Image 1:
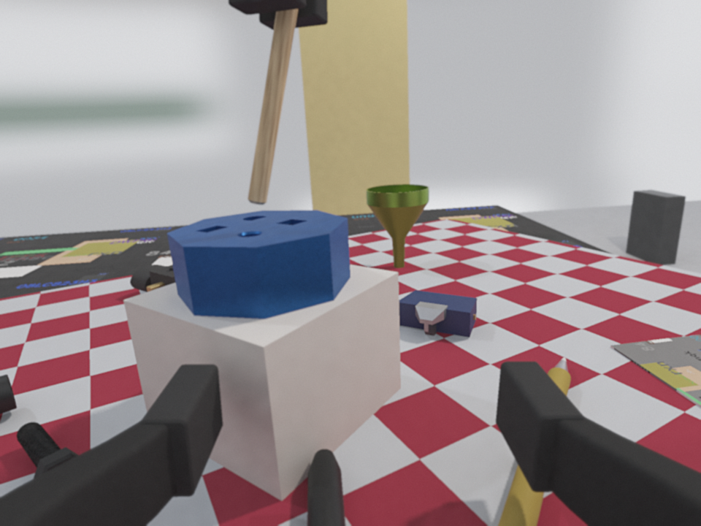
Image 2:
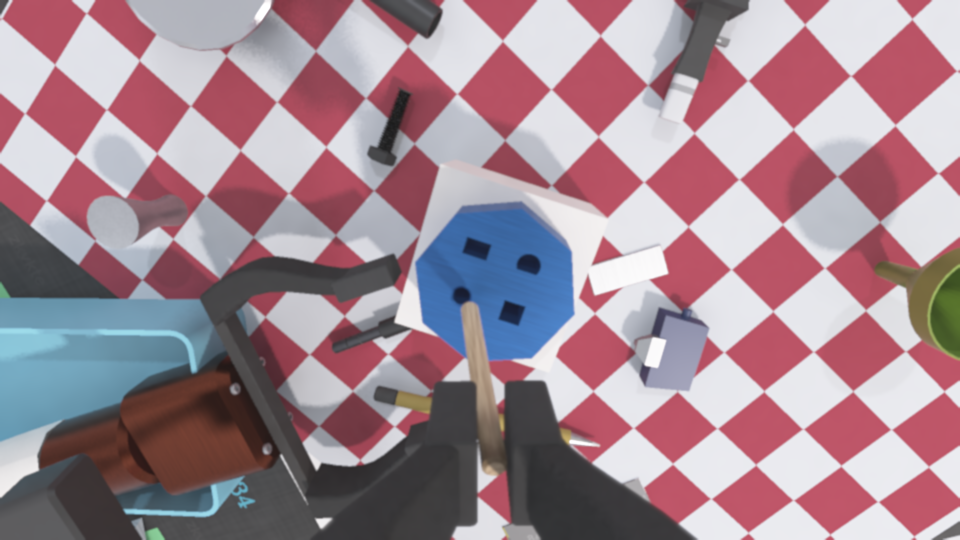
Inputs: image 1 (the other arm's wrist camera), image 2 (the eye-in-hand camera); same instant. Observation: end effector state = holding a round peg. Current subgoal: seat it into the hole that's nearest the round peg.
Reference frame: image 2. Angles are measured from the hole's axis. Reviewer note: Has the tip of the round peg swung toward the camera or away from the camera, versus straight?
The tip has swung 8.5° toward the camera.
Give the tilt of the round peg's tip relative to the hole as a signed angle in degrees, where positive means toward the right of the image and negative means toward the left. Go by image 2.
-12.8°
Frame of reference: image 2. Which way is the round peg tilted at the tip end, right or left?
Left
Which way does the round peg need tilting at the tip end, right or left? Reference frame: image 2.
Right
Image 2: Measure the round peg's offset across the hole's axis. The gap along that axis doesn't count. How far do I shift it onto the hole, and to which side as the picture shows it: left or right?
4 mm to the left
